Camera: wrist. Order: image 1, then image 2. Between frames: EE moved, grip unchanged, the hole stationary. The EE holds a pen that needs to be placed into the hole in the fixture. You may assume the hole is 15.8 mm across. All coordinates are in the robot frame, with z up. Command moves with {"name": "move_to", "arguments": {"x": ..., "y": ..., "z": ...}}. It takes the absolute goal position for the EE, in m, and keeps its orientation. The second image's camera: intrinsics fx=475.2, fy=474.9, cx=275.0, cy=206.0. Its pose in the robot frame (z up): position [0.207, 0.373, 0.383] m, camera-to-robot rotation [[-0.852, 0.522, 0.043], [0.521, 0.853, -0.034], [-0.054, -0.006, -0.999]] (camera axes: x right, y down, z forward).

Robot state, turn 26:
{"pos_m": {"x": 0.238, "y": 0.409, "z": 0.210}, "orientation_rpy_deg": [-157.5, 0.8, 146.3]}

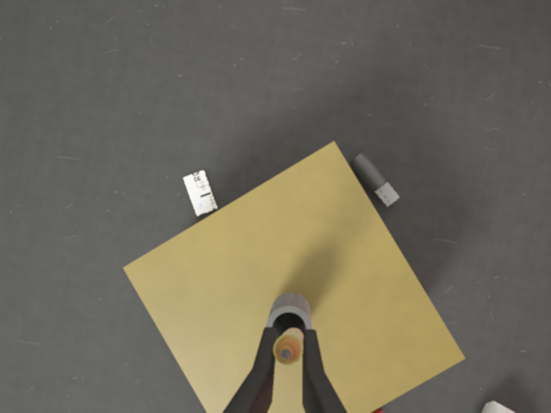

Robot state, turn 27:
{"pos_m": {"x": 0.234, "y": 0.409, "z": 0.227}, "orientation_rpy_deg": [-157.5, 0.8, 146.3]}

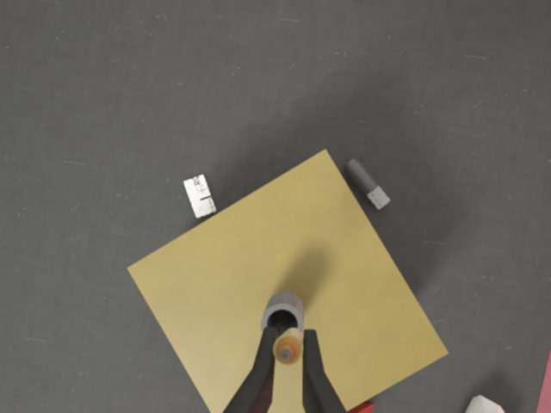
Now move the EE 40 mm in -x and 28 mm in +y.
{"name": "move_to", "arguments": {"x": 0.194, "y": 0.437, "z": 0.227}}

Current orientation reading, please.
[-157.5, 0.8, 146.3]

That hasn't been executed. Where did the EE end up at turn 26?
{"x": 0.238, "y": 0.409, "z": 0.210}
